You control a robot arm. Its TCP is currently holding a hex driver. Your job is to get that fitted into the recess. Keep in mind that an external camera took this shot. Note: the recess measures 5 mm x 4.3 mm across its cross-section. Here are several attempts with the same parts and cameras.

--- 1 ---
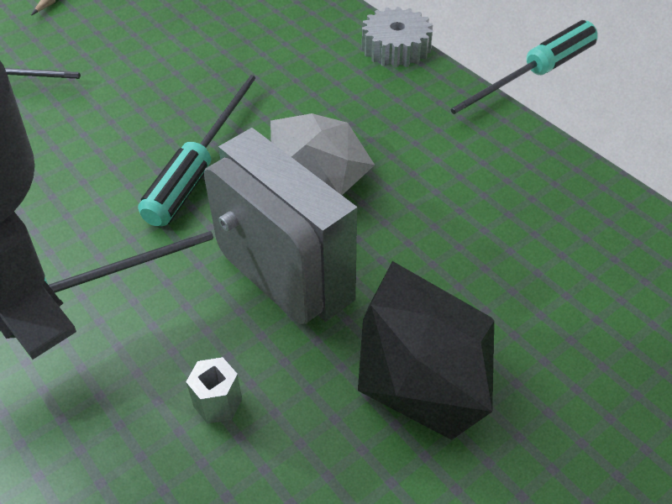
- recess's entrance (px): (223, 224)

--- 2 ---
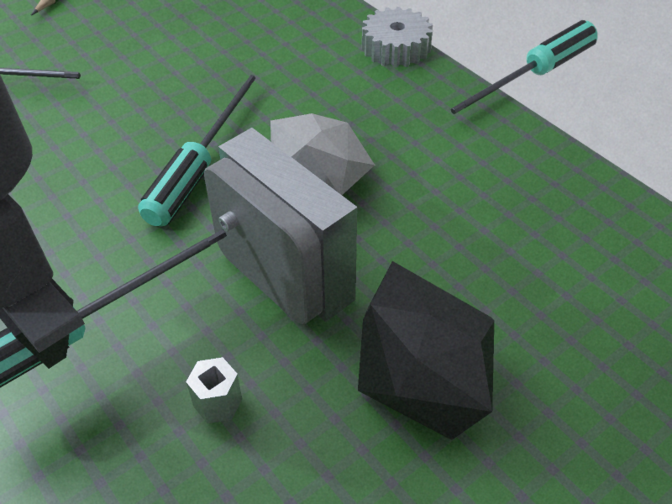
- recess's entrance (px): (223, 224)

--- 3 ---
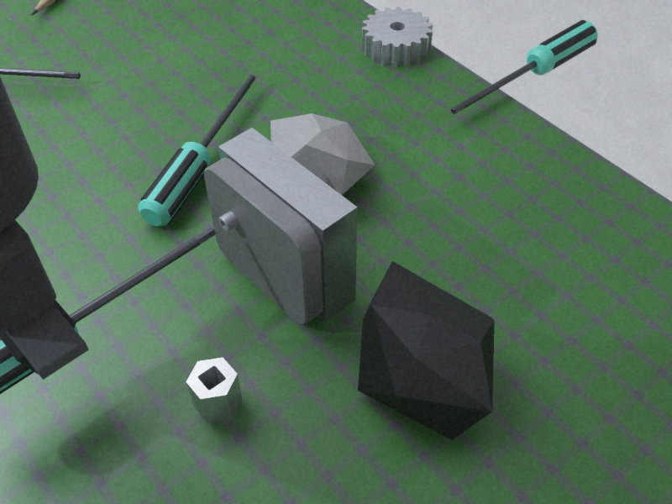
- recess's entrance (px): (223, 224)

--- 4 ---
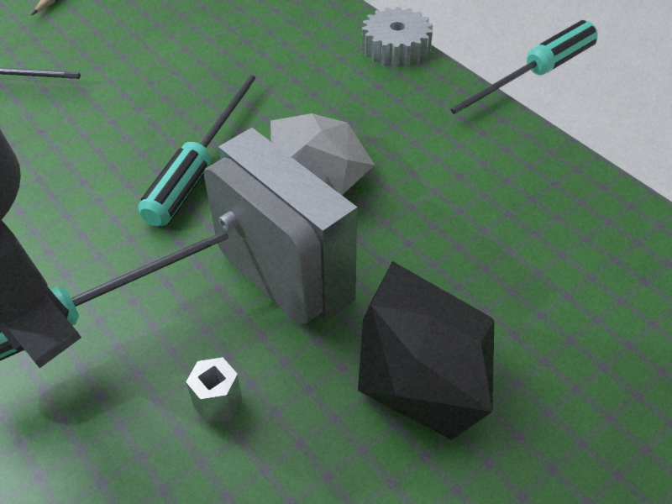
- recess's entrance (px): (223, 224)

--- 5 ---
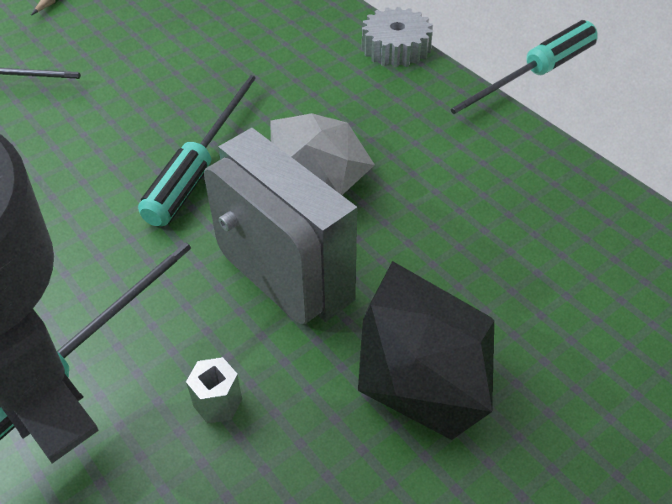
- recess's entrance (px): (223, 224)
